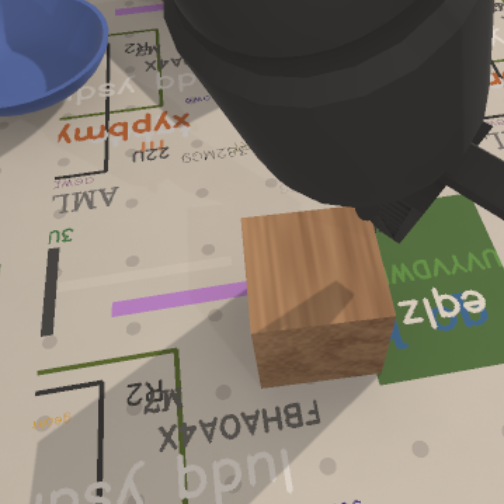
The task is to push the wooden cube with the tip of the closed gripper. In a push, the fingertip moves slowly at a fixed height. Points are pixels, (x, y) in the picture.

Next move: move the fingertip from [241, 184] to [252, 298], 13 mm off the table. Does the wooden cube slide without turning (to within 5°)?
No.
